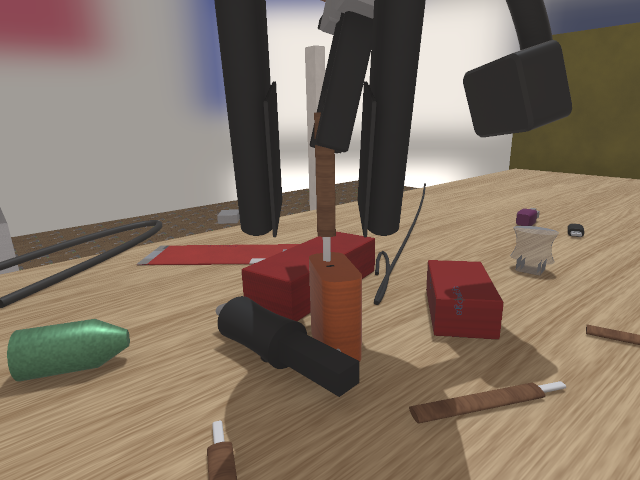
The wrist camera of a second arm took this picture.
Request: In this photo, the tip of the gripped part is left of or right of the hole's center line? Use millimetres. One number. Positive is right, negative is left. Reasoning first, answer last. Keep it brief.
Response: Lower end at (327, 260), hole at (330, 266)
Gap along the axis ≈ 2.8 mm
Pushed straight in, it lands at (327, 266)
Its miss has a component of 3.3 px left
Scale that way ≈ 2.14 px/mm
Offset = 3.3 / 2.14 = 1.5 mm
Answer: -1.5
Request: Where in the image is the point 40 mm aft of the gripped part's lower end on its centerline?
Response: (325, 174)
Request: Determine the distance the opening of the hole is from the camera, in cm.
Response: 19.7 cm
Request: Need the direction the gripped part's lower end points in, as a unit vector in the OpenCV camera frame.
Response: [0.02, 0.96, 0.29]
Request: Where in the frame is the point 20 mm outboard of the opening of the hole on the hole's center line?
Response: (329, 224)
